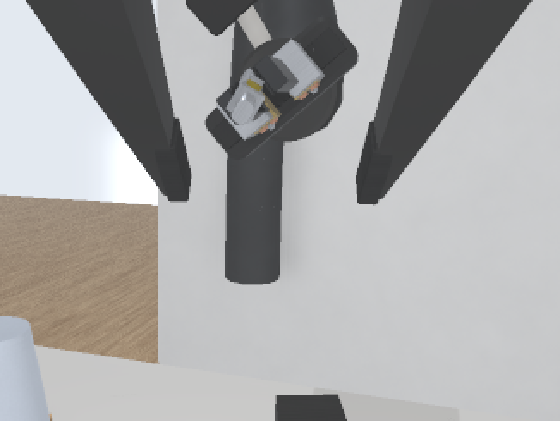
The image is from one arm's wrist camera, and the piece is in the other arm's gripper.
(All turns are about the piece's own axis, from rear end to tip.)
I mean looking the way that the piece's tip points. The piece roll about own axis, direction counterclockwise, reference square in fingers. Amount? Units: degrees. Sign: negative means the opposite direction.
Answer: -18
